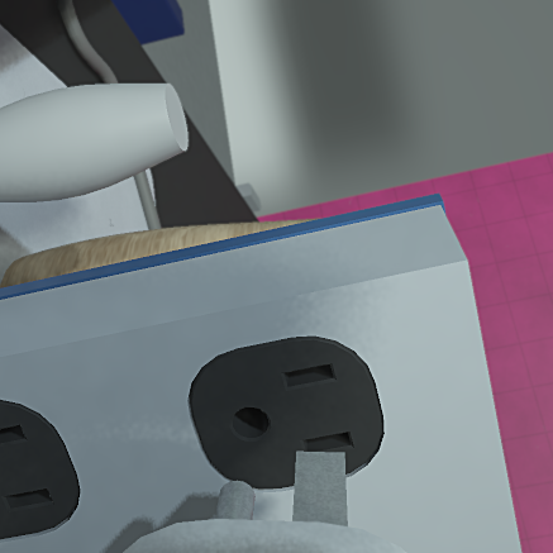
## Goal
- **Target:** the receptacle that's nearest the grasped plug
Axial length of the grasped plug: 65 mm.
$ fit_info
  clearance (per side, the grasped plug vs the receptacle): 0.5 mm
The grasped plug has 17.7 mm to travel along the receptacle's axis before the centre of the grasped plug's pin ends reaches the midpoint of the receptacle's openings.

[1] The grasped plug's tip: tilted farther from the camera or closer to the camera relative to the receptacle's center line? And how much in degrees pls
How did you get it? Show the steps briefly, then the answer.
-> If it were straight, the grasped plug would be seen about 42° from end-on
It's seen about 40° from end-on
Its tail end leans 42 - 40 = 2° closer to the camera, so its tip points farther from the camera
Final answer: 2° farther
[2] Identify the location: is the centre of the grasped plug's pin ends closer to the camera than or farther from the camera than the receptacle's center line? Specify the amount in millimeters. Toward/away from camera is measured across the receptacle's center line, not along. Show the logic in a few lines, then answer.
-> Tip at (281, 494), receptacle at (286, 417)
Gap along the axis ≈ 17.7 mm
Pushed straight in, it lands at (285, 412)
Its miss has a component of 5.3 px closer to the camera
Scale that way ≈ 5.4 px/mm
Offset = 5.3 / 5.4 = 1.0 mm
Final answer: 1.0 mm closer
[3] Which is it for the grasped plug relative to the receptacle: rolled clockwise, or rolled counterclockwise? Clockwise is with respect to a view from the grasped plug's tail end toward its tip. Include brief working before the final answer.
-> Across its tip, its midline runs from (220, 492) to (343, 496)
Matched to the receptacle, that would run from (222, 504) to (341, 484)
So it's rolled about 14° clockwise
Final answer: clockwise
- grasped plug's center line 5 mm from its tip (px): (279, 522)
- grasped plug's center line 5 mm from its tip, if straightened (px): (280, 523)
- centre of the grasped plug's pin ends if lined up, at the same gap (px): (282, 500)
